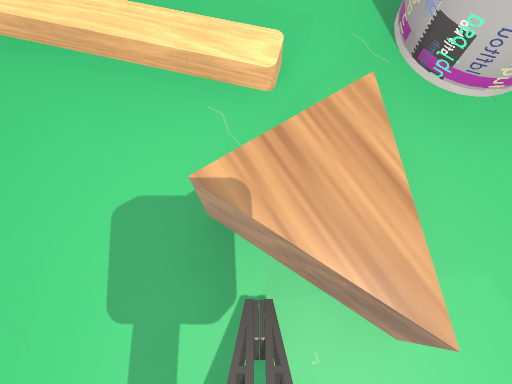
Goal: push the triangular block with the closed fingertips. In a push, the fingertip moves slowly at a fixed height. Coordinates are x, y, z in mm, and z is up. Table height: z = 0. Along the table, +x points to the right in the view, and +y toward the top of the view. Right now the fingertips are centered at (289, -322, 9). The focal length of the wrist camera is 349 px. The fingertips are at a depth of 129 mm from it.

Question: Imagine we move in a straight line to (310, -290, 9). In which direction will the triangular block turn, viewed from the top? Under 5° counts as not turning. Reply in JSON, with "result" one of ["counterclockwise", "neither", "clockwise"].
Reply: {"result": "neither"}
